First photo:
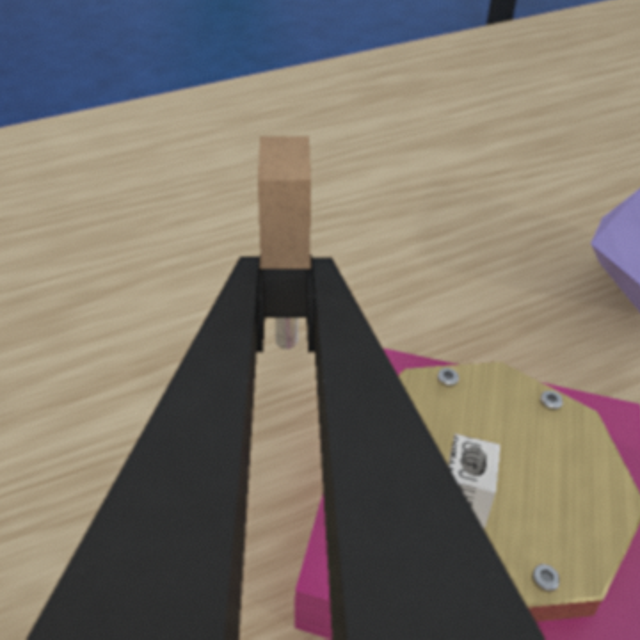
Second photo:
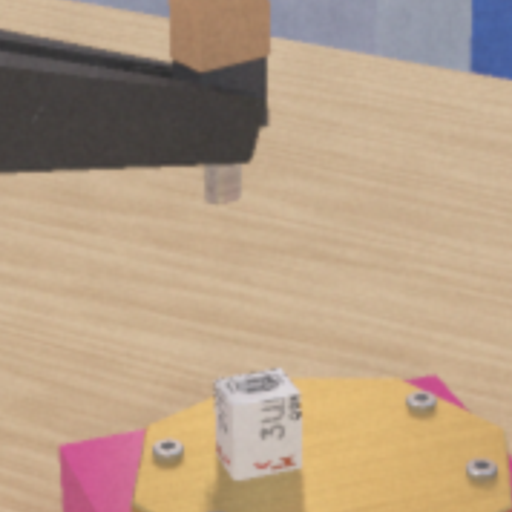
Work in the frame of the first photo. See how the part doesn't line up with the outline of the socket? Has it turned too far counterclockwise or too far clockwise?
counterclockwise

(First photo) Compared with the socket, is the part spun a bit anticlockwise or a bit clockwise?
anticlockwise

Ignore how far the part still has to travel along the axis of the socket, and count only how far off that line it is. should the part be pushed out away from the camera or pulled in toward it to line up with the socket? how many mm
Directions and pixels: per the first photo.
pulled in toward the camera, 14 mm

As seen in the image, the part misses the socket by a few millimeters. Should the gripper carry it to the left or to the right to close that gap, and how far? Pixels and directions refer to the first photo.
To the right, 45 mm

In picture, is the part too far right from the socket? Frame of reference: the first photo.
No

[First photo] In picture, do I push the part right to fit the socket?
Yes
